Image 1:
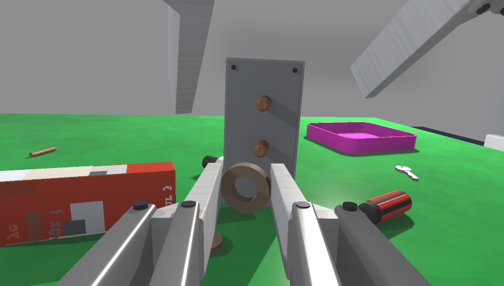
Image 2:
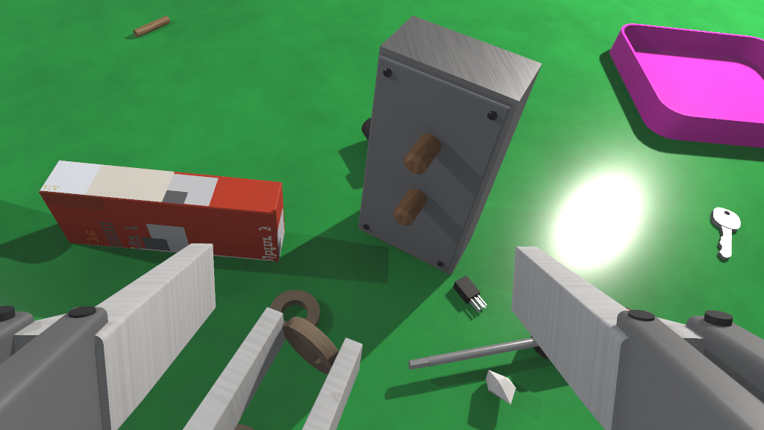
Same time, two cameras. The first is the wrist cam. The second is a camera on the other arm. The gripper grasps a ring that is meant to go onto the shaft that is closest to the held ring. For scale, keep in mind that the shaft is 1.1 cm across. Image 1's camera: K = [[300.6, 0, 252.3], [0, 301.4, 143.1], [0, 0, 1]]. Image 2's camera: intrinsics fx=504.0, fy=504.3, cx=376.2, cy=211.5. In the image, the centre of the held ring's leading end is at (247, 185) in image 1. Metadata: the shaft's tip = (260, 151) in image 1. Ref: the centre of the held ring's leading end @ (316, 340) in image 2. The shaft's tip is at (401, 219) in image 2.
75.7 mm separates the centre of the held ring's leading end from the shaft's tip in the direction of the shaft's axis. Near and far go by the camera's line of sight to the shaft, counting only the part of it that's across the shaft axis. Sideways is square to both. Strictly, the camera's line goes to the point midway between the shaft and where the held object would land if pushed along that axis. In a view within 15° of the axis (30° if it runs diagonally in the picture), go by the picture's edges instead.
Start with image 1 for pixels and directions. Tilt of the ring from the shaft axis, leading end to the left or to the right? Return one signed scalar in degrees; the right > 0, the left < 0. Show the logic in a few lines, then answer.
Leading end at (247, 185)
10 mm back along its center line: (241, 193)
If it were straight, that would be at (244, 193)
The difference has a component of 2.4 px to the left
At about 1.98 px/mm, that's 2.4 / 1.98 = 1.2 mm
Its tail end leans asin(1.2 / 10) = 7° that way, so its leading end points to the right
Final answer: +7
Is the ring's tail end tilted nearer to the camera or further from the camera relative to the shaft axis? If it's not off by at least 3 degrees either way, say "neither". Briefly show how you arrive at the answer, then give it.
If it were straight, the ring would be seen about 23° from end-on
It's seen about 29° from end-on
Its tail end leans 29 - 23 = 6° further from the camera, so its leading end points nearer to the camera
Final answer: further
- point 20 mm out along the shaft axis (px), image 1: (257, 158)
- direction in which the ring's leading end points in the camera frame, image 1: [0.26, -0.28, 0.92]
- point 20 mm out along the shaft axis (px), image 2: (382, 247)
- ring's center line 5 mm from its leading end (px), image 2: (308, 349)
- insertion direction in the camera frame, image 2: [0.48, -0.64, 0.60]
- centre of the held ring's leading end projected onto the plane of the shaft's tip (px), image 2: (401, 218)
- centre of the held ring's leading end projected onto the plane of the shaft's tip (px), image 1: (260, 150)
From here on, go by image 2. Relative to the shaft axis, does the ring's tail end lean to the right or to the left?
left
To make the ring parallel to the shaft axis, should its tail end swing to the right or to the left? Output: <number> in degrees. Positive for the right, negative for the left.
+7
